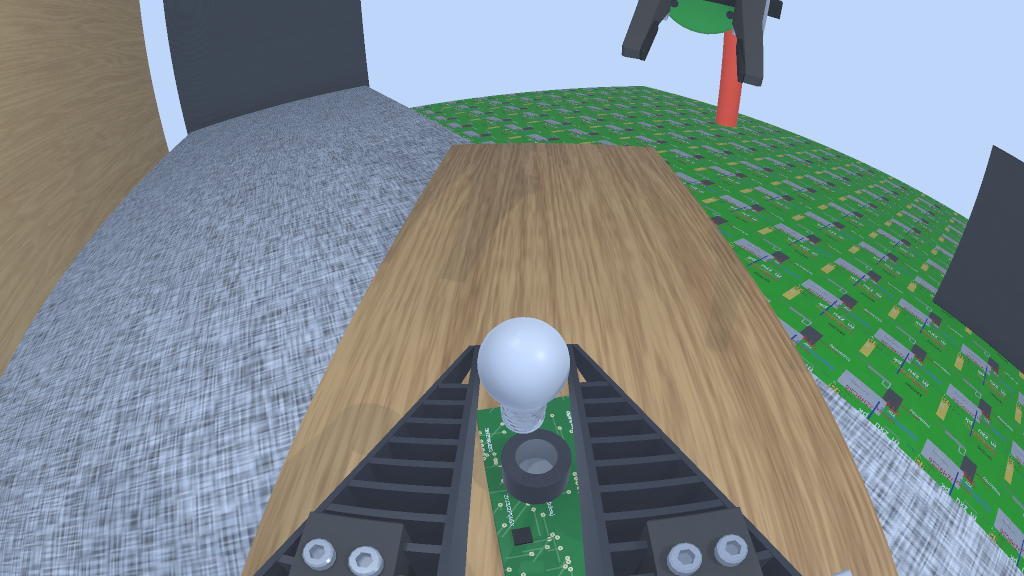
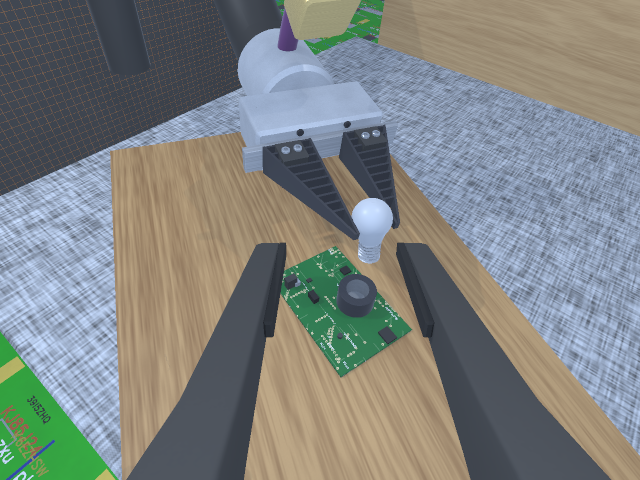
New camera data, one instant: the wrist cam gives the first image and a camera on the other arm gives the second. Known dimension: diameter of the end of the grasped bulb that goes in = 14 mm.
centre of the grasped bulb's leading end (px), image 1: (523, 414)
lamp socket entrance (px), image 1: (536, 456)
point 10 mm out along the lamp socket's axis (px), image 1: (537, 441)
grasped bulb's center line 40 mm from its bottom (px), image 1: (523, 337)
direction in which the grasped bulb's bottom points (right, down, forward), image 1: [0.02, 0.70, 0.72]
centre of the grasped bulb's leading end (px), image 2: (368, 256)
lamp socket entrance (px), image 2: (357, 288)
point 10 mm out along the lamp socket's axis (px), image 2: (359, 280)
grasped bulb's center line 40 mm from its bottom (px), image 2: (373, 202)
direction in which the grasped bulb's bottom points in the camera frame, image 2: [0.01, 0.79, 0.61]
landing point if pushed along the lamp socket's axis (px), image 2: (362, 284)
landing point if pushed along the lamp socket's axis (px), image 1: (523, 461)

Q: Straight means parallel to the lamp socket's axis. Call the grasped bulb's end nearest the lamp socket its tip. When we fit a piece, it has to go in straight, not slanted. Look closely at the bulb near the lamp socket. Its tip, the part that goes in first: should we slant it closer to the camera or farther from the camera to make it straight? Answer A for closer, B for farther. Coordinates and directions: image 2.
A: B

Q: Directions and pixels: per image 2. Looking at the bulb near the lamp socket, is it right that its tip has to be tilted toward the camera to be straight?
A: No

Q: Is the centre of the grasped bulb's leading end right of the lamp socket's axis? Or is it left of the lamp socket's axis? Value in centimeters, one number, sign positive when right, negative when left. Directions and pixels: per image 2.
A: 0.23

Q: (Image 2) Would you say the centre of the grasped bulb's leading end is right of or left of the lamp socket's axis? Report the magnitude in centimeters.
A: right, 0.23 cm

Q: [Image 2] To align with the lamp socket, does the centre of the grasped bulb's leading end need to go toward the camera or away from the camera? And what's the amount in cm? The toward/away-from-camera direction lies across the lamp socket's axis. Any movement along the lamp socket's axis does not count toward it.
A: toward, 0.49 cm

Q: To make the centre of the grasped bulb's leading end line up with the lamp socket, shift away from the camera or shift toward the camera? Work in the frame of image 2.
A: toward

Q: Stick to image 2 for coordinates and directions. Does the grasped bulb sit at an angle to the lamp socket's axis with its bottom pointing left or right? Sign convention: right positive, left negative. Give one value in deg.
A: 7

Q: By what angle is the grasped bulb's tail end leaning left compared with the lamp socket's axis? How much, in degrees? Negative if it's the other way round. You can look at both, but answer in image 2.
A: 7
